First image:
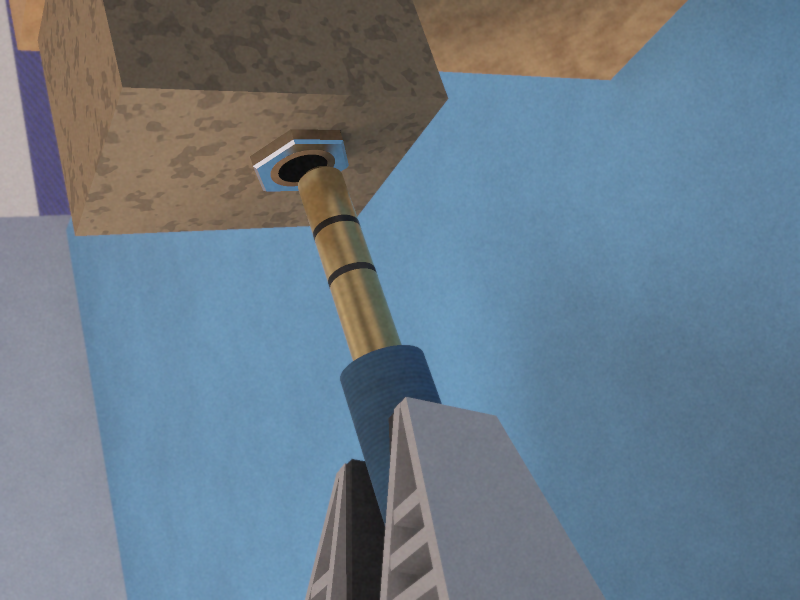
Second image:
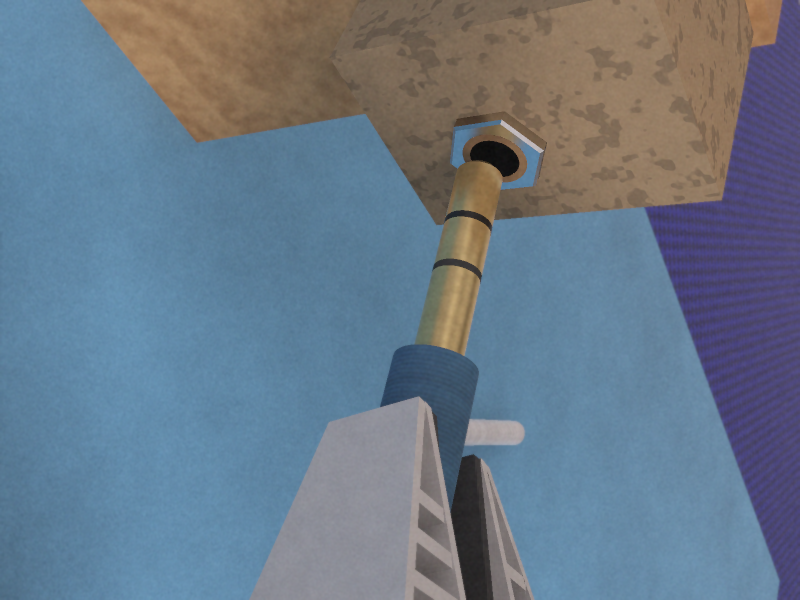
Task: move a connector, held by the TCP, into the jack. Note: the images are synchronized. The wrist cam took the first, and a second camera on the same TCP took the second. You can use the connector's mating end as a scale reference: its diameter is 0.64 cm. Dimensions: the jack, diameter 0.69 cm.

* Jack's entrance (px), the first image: (302, 168)
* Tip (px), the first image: (318, 176)
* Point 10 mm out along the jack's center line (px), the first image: (321, 232)
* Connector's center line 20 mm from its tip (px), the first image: (359, 298)
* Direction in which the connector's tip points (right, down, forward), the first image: [-0.29, -0.84, 0.46]
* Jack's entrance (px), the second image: (494, 159)
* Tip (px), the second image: (480, 170)
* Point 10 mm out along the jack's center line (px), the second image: (474, 213)
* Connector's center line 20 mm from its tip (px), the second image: (451, 295)
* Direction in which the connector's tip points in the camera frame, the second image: [0.23, -0.86, 0.46]
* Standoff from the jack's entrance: 1.5 mm
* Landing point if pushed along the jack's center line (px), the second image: (483, 162)
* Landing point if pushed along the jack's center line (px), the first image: (315, 166)
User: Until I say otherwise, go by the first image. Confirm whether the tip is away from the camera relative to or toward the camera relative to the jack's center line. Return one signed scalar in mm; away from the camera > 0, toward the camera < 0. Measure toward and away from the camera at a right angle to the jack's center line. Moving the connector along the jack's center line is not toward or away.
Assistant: +0.6
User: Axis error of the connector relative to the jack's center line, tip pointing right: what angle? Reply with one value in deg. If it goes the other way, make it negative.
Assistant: -1
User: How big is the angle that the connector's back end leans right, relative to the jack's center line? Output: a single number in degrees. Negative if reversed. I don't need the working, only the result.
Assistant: +1
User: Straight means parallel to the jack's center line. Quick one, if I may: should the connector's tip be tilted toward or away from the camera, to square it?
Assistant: Toward
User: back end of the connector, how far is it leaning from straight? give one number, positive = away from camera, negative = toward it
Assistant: -7°
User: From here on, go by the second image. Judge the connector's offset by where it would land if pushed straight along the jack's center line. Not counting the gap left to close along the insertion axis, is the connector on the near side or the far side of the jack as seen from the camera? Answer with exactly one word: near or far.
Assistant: far
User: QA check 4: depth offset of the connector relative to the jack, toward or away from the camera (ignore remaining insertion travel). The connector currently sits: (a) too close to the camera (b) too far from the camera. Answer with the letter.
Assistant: b
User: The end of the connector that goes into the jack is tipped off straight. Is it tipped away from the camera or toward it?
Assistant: toward
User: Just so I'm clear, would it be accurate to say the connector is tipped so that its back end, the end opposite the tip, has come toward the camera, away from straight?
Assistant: No
